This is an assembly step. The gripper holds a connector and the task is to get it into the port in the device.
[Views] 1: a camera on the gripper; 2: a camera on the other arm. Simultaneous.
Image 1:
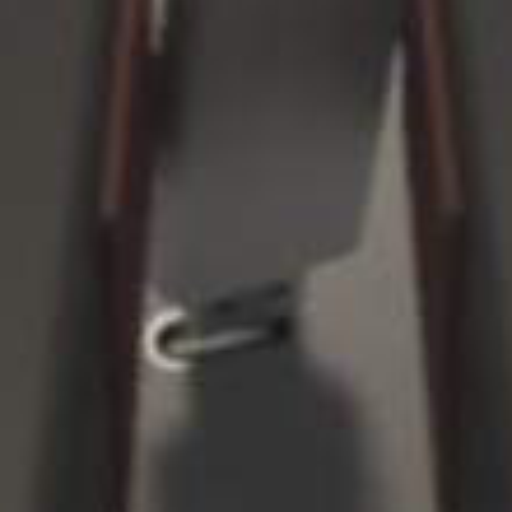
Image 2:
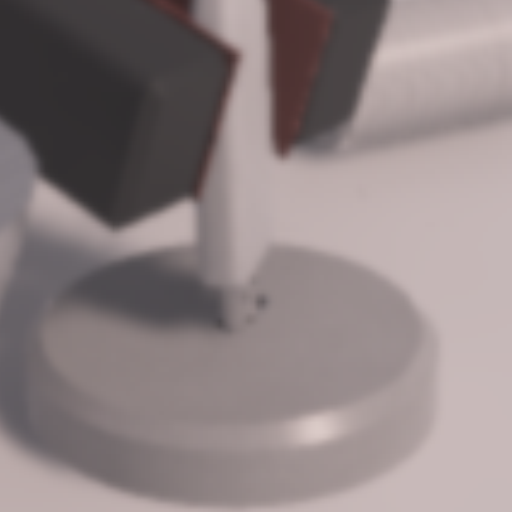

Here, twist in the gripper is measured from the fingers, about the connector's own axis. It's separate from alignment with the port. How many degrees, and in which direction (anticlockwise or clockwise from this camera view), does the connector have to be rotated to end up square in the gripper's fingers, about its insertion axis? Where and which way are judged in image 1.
22°, clockwise
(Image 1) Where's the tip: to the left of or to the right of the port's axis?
right
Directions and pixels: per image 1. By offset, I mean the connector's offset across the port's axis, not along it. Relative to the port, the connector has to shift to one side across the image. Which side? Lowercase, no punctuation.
left
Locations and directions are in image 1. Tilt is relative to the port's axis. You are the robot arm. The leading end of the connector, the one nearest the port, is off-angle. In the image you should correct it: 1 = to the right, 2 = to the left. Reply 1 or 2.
1
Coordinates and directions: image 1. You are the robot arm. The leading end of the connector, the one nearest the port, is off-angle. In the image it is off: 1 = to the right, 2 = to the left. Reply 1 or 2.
2
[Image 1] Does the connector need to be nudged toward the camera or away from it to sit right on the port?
Toward it
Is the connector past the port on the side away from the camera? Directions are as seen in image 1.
Yes
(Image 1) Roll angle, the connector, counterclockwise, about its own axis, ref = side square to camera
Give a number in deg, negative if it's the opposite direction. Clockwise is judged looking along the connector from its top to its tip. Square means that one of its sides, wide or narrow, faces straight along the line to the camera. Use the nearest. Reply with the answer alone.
29
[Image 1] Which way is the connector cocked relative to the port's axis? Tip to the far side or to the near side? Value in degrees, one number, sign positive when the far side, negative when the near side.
0
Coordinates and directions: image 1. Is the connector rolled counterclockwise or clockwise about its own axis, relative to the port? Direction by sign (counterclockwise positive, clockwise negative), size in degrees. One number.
10
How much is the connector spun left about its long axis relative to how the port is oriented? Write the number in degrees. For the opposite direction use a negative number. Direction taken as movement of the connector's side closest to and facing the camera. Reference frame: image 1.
-10
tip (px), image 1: (242, 312)
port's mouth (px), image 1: (221, 332)
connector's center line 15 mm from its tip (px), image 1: (262, 168)
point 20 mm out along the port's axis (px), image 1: (230, 137)
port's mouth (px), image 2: (241, 312)
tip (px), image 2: (240, 312)
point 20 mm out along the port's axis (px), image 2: (239, 150)
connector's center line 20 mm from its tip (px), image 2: (232, 152)
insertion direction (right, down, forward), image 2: [0.05, 0.91, 0.42]
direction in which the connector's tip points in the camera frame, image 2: [0.09, 0.89, 0.45]
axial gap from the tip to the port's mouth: 0.9 mm
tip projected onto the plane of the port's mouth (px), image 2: (240, 319)
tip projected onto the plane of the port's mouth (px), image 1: (241, 320)
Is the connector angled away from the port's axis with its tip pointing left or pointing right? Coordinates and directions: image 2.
right
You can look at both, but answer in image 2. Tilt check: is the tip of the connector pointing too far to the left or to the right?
right
